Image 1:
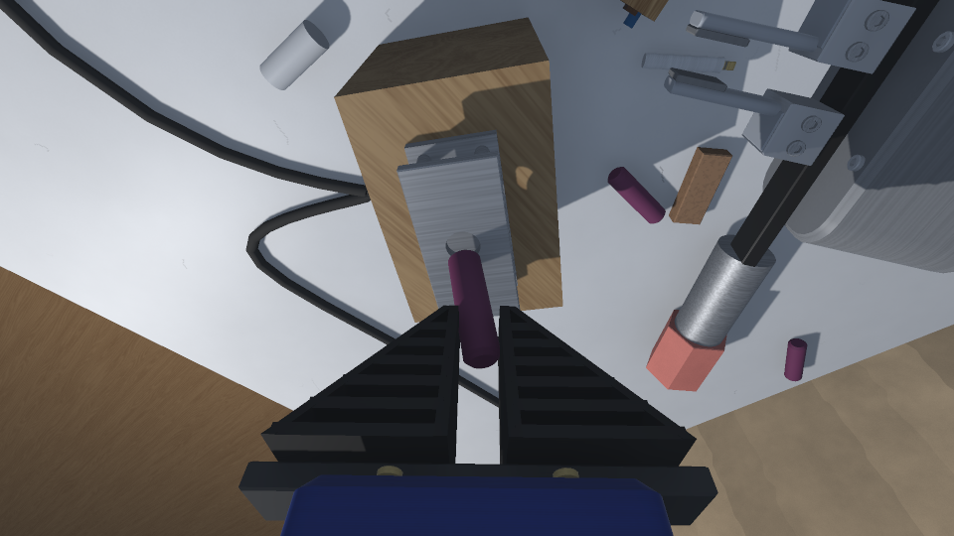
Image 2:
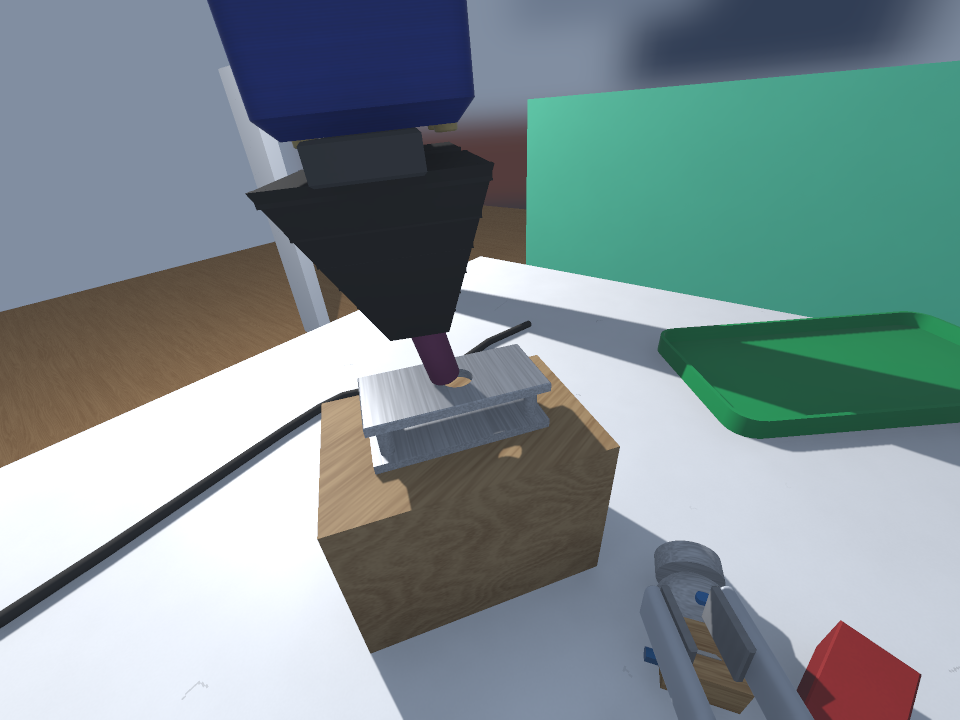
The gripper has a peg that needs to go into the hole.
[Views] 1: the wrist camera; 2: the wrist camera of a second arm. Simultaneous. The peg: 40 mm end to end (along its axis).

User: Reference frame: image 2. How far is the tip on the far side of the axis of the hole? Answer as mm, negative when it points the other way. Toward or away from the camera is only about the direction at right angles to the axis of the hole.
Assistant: -0.3
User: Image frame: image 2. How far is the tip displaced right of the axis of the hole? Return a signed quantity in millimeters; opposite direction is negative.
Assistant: -3.9
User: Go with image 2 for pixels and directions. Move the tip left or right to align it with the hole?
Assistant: right
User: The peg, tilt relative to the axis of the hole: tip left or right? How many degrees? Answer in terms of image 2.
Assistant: right, 11°
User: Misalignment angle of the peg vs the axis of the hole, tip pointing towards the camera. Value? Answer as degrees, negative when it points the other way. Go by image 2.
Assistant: -10
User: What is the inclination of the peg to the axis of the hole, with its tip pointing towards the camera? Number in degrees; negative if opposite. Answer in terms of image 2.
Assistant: -10
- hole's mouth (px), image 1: x=463, y=246
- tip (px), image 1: x=463, y=257
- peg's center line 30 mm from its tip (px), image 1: x=477, y=332
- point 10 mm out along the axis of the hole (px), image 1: x=461, y=264
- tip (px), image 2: x=445, y=376
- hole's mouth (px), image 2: x=456, y=377
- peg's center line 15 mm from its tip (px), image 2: x=433, y=346
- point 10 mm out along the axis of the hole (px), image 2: x=454, y=354
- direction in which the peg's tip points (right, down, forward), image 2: [0.22, 0.71, 0.68]
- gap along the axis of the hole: 1.2 mm
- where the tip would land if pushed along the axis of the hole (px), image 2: x=446, y=379
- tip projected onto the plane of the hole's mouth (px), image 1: x=463, y=255
